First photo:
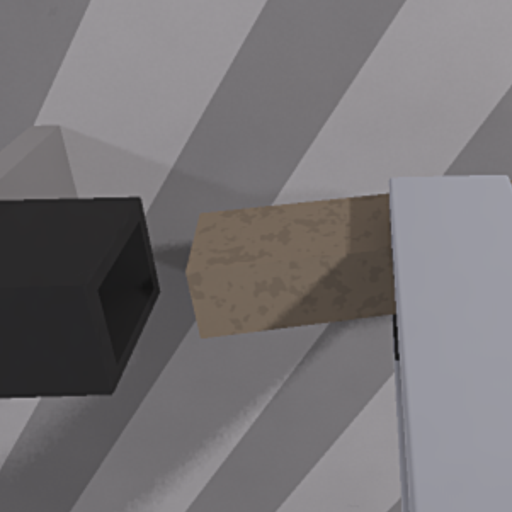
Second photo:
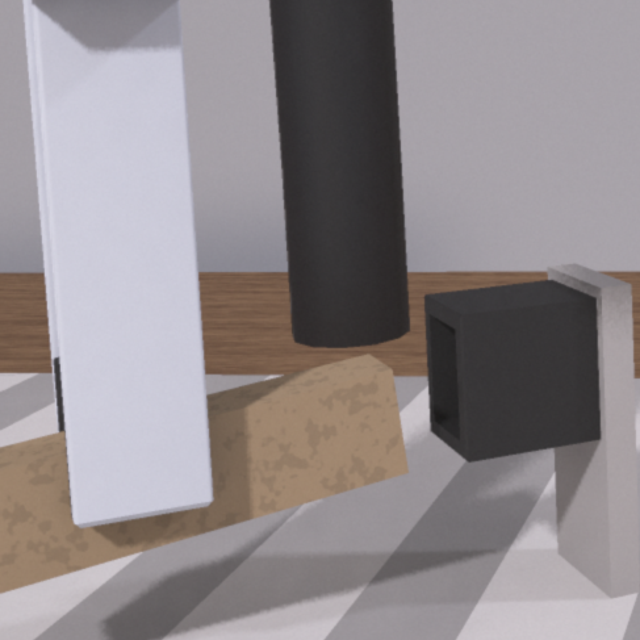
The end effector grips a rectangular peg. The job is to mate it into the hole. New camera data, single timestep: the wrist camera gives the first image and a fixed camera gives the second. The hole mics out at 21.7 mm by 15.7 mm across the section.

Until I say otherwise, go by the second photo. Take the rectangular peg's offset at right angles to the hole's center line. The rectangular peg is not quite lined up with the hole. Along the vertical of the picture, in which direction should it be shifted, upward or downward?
Upward

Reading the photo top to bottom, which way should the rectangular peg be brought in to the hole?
Toward the top

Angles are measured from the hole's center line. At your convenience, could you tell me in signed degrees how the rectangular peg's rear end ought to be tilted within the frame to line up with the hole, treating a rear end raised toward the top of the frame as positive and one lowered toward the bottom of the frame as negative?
+6.4°

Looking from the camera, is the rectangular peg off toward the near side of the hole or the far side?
Far side

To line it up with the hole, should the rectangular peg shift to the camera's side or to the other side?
the camera's side
